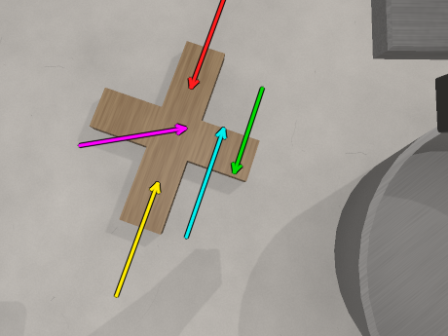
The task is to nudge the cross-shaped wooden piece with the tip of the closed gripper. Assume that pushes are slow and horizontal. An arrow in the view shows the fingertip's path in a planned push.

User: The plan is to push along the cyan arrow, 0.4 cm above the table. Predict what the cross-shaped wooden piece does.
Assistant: It slides, and turns counterclockwise by about 35° (seen from above).
